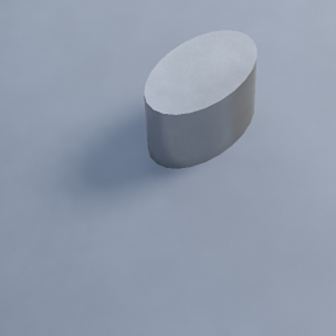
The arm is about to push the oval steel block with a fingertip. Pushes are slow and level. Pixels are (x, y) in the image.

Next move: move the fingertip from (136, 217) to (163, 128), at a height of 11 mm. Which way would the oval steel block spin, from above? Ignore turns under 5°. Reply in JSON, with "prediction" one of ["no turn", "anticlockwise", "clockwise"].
{"prediction": "clockwise"}
